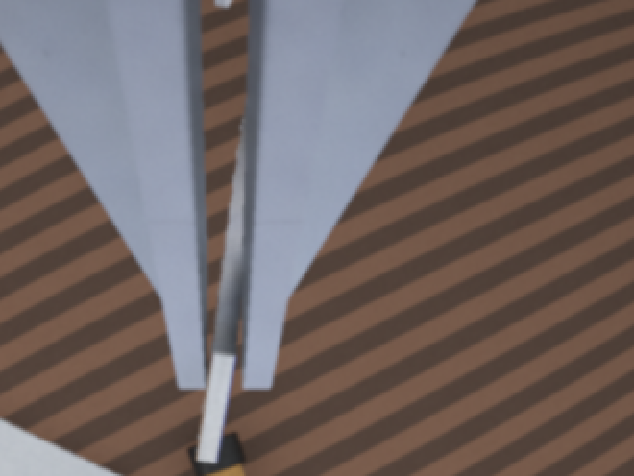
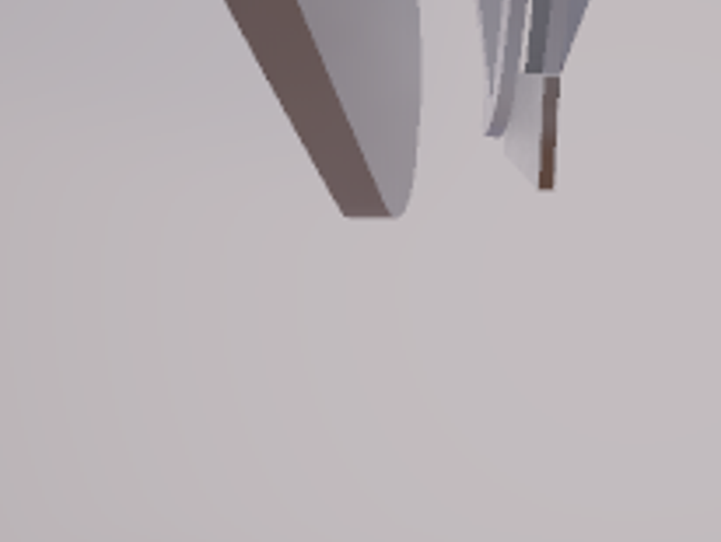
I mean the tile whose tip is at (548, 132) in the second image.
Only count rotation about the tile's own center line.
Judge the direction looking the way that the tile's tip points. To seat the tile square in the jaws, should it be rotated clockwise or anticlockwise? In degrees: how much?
Anticlockwise, 7°
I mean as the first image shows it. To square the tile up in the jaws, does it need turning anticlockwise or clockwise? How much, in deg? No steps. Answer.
Anticlockwise, 7°
